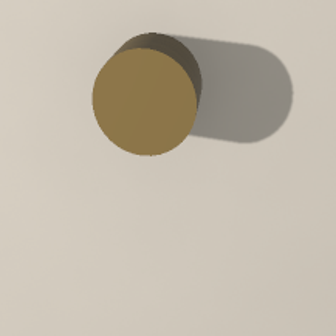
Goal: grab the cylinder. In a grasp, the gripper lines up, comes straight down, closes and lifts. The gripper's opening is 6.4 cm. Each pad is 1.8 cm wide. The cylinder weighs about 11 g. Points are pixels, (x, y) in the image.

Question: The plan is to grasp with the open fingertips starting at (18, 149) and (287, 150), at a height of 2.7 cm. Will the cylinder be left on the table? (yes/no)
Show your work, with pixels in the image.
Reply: Way in: clear.
Between the pads: nothing. They close 0.2 cm short of it.
Answer: yes
